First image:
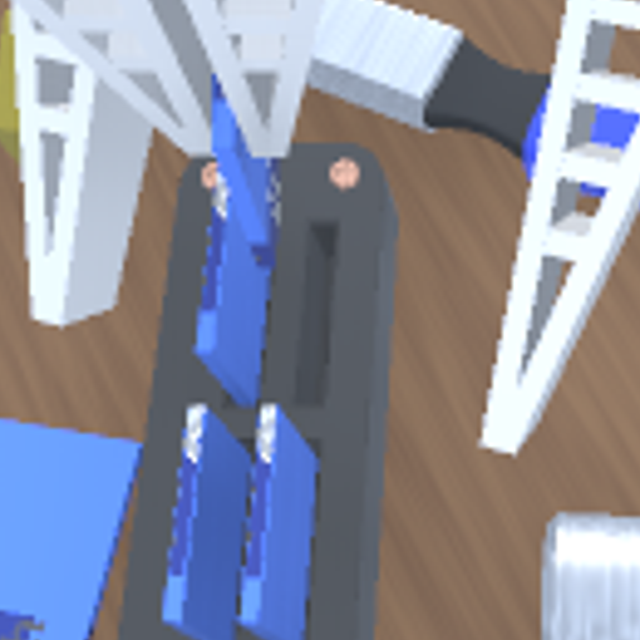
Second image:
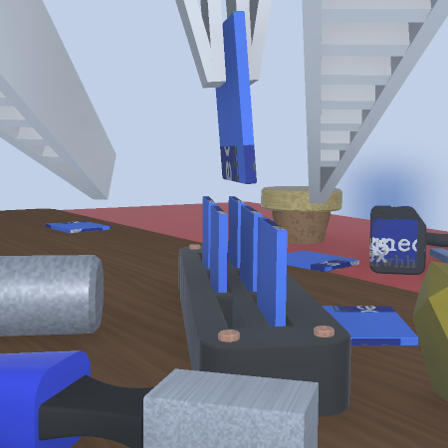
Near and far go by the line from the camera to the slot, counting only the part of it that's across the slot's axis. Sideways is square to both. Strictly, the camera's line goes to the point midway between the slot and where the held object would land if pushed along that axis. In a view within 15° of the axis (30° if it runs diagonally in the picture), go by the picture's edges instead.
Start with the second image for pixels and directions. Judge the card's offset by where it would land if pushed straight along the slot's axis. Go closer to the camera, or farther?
Farther.
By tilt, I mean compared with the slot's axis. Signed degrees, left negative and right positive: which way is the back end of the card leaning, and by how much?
-5°
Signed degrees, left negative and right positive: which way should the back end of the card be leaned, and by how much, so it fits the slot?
+5°
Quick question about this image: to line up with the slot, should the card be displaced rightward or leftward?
It should be displaced leftward.
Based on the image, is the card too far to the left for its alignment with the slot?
No
